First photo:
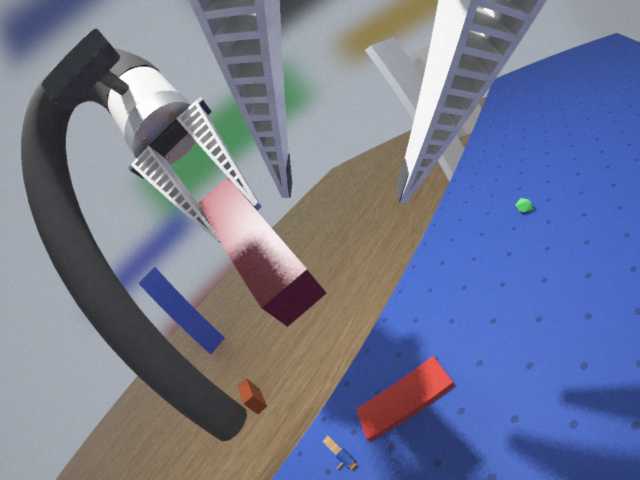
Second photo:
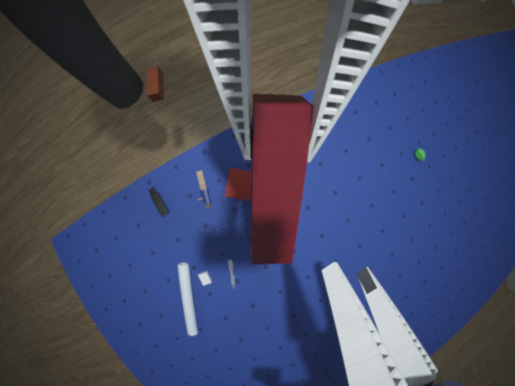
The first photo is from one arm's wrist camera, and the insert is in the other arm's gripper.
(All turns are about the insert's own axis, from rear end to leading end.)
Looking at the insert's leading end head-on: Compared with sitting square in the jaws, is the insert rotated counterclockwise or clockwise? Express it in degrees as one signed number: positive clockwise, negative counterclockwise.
4

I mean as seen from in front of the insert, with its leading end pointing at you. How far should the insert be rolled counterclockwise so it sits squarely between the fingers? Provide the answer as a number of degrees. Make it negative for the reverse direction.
4
